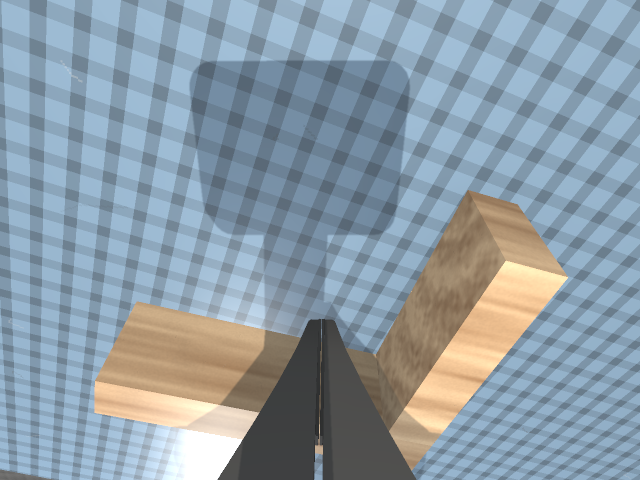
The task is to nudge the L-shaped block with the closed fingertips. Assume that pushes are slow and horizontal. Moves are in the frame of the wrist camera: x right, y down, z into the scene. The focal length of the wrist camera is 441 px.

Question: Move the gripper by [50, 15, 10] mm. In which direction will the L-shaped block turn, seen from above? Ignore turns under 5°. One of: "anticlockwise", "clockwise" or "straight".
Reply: clockwise
